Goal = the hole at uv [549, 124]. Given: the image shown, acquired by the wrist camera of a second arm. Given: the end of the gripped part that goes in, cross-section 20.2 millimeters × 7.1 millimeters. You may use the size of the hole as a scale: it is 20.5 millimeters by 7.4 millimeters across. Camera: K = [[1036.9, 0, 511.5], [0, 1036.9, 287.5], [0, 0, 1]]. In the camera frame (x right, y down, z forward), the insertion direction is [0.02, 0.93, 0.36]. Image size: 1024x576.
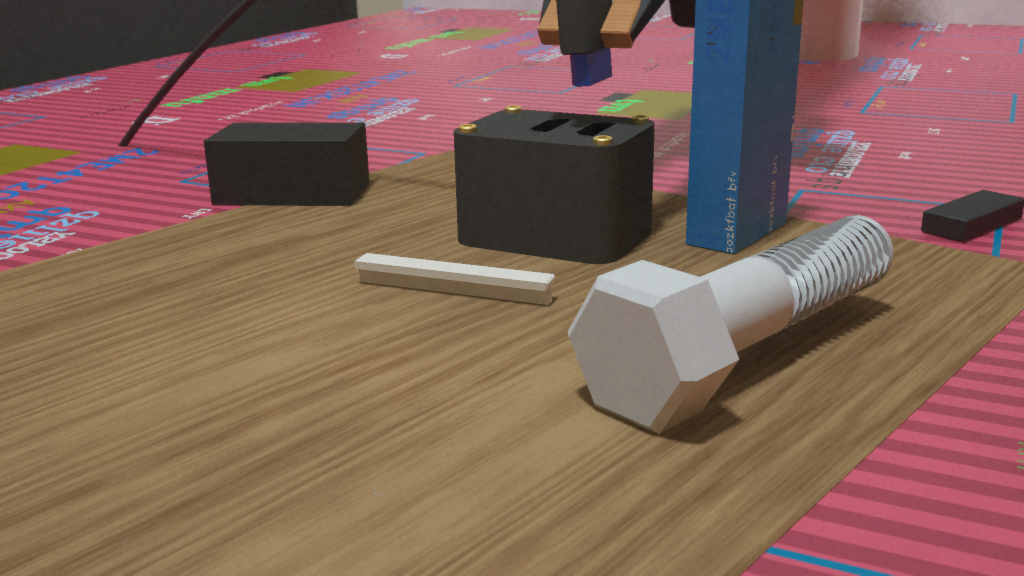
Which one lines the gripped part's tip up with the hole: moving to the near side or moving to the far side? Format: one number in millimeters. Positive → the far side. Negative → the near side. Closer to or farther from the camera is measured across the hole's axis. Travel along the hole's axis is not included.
-0.7

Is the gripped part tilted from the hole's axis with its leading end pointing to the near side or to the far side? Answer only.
Near side

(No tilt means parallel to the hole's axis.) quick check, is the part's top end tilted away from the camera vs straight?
yes

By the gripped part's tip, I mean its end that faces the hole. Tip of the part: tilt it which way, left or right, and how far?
5° to the left

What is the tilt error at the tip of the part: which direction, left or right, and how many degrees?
Right, 5°
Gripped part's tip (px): [591, 81]
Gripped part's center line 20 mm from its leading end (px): [586, 18]

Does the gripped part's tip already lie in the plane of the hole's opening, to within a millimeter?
No
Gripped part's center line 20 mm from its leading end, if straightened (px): [591, 18]
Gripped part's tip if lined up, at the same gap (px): [549, 82]
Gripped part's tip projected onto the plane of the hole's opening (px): [590, 124]
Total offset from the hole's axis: 13.3 mm
